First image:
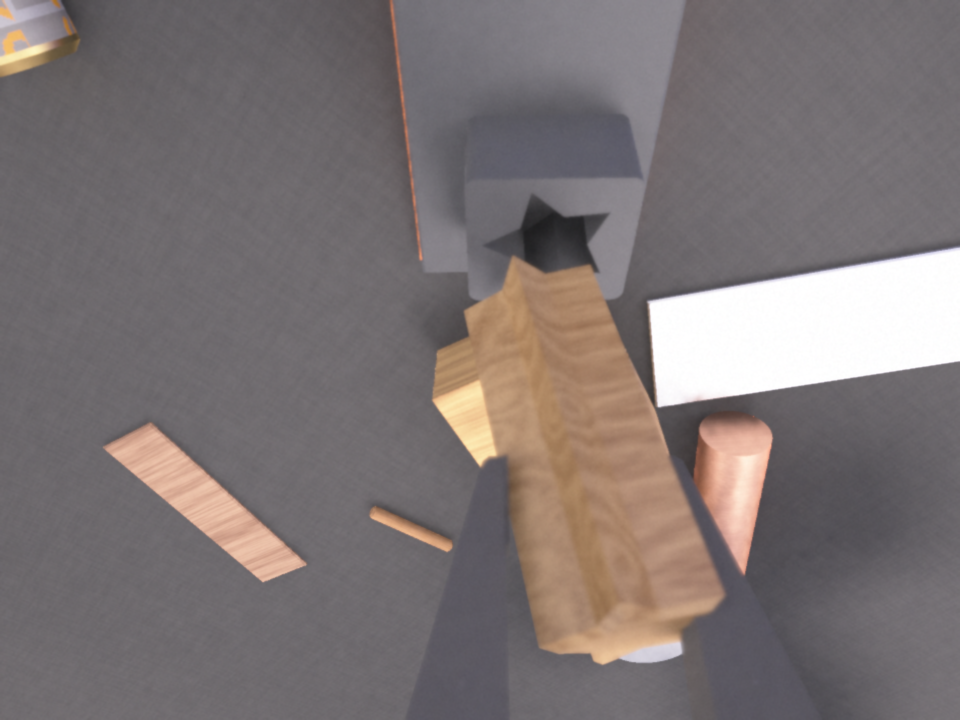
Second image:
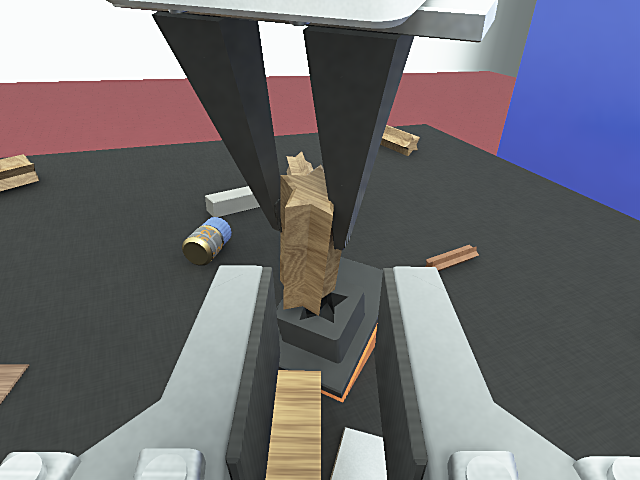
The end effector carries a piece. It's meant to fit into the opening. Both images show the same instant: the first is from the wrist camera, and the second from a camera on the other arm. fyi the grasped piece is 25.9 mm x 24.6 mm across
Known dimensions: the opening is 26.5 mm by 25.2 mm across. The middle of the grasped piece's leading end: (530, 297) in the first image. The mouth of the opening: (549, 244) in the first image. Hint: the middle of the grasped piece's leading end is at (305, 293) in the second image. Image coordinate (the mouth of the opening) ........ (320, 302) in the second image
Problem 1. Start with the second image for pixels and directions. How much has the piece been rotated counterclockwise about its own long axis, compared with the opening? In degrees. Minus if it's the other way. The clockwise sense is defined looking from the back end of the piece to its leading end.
0
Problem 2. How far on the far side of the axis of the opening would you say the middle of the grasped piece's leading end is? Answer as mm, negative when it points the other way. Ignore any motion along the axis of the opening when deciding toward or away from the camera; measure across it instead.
-1.5
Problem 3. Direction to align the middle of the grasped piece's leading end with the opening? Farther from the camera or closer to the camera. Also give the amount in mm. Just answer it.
farther, 1.5 mm
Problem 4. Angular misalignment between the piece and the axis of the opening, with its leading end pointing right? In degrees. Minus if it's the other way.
-9
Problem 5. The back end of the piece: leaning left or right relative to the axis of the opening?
right
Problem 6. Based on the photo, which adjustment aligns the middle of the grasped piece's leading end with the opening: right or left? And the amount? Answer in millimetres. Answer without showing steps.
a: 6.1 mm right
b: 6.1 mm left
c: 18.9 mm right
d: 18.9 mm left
a
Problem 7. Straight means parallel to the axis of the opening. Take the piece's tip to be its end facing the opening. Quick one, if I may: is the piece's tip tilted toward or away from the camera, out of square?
Away
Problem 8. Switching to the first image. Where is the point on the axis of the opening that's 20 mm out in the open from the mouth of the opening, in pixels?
(556, 318)
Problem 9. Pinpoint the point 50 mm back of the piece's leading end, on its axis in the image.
(602, 527)
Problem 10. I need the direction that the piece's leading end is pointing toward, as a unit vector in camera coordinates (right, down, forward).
[-0.17, -0.76, 0.62]
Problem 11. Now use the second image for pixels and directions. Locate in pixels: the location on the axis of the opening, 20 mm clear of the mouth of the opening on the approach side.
(316, 275)
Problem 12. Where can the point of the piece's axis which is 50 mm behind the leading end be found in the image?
(312, 219)
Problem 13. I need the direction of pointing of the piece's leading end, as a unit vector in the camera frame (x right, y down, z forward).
[-0.09, 0.65, 0.75]
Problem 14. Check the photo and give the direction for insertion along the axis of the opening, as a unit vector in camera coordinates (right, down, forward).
[0.08, 0.70, 0.71]
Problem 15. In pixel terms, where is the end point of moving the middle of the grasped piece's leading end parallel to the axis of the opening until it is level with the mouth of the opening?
(308, 306)
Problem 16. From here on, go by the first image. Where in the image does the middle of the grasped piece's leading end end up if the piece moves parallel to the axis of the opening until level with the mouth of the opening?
(528, 262)
